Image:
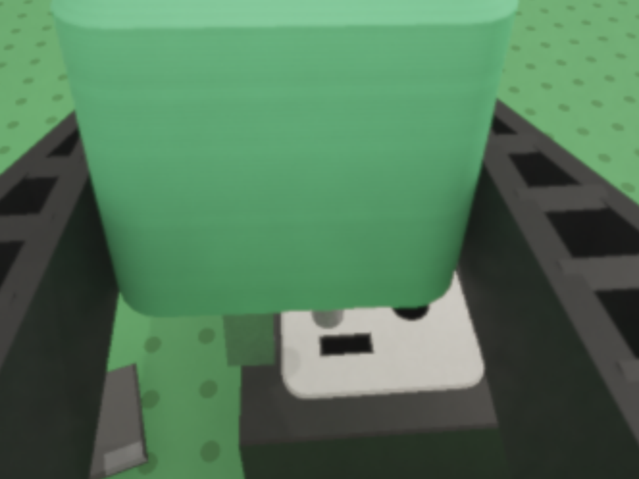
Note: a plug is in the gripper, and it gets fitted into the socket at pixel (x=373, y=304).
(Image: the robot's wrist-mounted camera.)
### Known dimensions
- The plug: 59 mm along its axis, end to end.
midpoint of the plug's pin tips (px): (287, 318)
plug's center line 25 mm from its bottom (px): (287, 194)
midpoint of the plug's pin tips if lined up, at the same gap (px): (375, 279)
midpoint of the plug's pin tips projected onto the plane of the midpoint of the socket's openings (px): (288, 342)
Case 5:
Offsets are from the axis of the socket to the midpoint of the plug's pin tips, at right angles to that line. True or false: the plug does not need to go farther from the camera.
False
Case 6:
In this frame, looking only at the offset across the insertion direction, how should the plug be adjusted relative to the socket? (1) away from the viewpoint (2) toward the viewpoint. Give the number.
1
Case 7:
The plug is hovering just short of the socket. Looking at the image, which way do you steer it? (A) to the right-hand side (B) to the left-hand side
A
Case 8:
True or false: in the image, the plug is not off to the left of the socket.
False
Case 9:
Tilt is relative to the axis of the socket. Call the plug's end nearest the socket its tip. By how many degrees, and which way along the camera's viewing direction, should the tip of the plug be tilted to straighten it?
3° away from the camera
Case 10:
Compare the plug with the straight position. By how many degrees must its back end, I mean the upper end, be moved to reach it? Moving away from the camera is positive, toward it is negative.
-3°
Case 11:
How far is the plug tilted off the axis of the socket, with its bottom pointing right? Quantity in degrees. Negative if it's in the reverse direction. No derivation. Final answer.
-1
